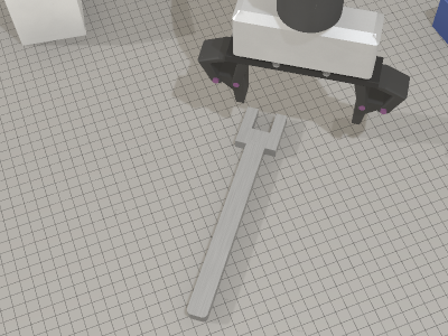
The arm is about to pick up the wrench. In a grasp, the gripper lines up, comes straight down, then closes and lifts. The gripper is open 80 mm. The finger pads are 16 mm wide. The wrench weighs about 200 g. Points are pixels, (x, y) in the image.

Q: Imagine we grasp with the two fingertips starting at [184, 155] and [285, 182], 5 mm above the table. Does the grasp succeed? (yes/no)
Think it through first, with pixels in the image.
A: Way in: clear.
The fingers overlap it by 4 mm from their tips.
Width at the pads: 15 mm
Once gripped, the pads press on it head-on.
Weight: about 200 g
Center of mass: [237, 199], 24 mm horizontally from the middle of where it's gripped
The pads can hold that.
Answer: yes
